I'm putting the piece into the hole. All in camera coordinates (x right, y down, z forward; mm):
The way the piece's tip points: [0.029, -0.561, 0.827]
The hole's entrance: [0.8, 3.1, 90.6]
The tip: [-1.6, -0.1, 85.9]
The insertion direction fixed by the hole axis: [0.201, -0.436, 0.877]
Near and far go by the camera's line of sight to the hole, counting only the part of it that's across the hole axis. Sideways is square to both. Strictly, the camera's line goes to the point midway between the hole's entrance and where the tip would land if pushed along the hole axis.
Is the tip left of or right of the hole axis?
left

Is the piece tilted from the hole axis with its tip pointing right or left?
left

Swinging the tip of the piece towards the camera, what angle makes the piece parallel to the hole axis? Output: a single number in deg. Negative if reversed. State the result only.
-4

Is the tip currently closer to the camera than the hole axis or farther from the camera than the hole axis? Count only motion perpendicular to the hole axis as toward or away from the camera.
closer
